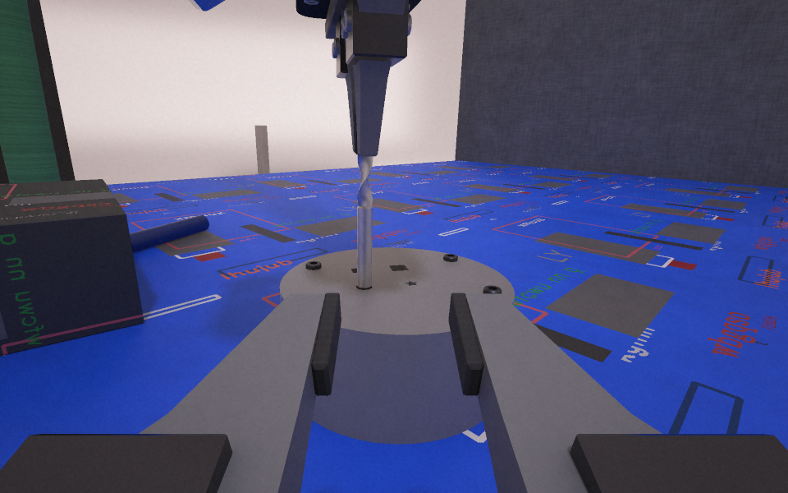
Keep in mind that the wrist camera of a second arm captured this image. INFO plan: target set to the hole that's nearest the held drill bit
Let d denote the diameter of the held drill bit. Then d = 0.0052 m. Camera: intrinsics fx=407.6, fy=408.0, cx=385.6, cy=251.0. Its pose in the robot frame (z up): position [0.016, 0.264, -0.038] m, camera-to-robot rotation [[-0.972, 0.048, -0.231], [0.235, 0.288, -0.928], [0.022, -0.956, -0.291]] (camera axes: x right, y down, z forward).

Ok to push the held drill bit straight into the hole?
Yes. It's lined up and straight, so push it straight in.

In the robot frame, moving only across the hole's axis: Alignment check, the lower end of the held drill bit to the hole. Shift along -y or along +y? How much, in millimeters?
0.0 mm

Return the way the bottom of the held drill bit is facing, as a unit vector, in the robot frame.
[0.00, 0.00, -1.00]

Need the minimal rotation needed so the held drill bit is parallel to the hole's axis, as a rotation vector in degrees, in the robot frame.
[0, 0, 0]

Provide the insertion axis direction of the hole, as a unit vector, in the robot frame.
[0.00, 0.00, -1.00]

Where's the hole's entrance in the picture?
x=364, y=286

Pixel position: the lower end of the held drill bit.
x=364, y=286

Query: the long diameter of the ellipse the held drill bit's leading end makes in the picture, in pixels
12 px

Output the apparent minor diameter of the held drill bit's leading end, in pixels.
4 px

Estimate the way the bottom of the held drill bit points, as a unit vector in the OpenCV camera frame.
[-0.02, 0.96, 0.29]

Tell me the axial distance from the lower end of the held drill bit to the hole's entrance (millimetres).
0.1 mm

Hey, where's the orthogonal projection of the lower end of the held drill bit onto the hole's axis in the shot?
x=364, y=286

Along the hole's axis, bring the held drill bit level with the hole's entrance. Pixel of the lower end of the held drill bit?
x=364, y=286
